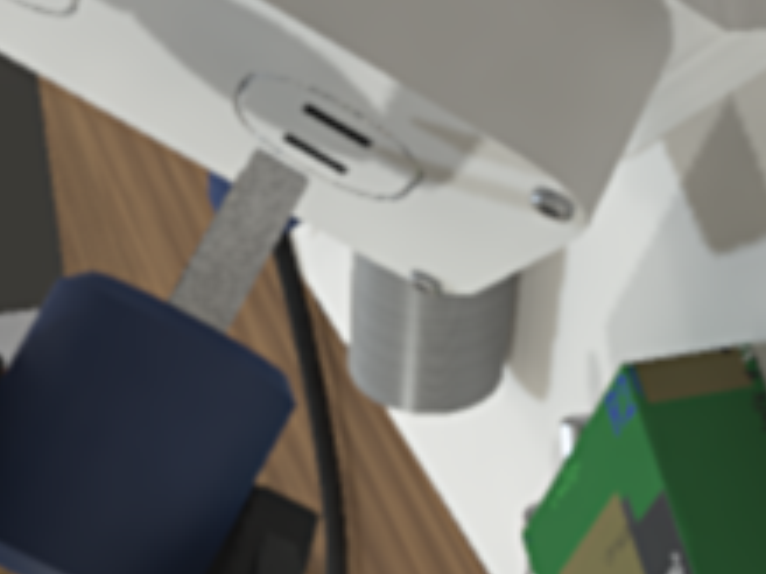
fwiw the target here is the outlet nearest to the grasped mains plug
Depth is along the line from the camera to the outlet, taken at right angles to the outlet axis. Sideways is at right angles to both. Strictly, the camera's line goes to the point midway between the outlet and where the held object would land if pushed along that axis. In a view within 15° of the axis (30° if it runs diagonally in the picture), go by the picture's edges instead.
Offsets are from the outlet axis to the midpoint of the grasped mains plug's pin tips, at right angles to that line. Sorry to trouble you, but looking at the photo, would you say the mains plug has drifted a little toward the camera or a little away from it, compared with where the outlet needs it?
toward
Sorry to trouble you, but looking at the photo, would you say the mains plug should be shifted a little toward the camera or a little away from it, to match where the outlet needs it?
away
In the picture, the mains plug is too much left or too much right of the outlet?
Too much left
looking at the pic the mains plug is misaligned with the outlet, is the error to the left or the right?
to the left
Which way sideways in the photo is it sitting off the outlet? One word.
left
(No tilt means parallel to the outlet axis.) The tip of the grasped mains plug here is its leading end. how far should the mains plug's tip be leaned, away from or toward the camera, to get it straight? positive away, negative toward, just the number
+3°
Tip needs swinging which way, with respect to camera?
Away from the camera.
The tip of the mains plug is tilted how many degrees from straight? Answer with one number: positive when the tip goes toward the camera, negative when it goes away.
+3°
